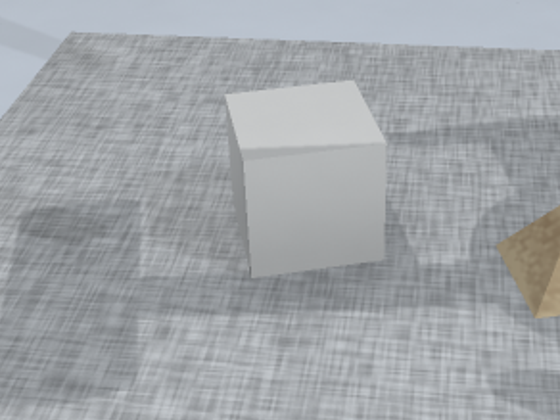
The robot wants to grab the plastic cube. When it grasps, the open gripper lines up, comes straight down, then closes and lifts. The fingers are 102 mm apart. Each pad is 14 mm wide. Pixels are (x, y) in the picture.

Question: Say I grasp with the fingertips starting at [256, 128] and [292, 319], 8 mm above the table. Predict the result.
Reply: It's held firmly, and lifts cleanly.
